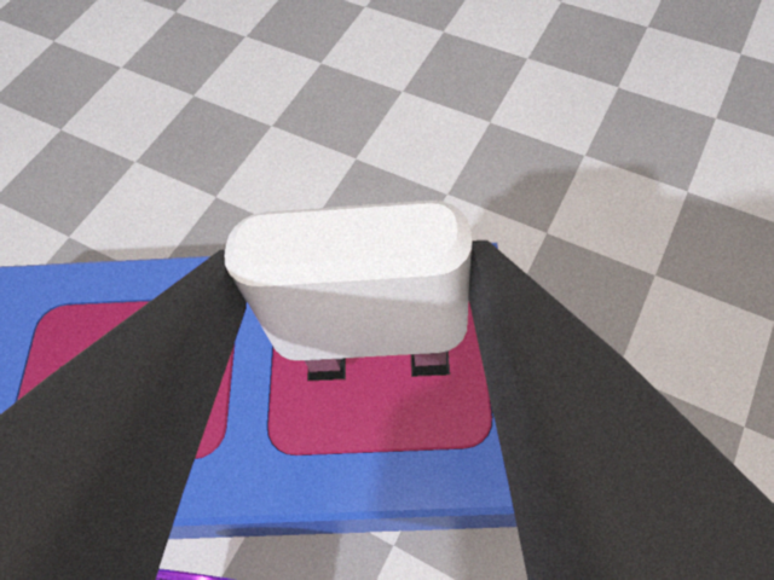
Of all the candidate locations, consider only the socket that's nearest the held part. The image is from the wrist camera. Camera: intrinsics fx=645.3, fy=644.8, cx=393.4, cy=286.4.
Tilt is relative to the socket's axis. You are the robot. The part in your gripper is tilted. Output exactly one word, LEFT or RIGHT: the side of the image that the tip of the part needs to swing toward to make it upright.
LEFT
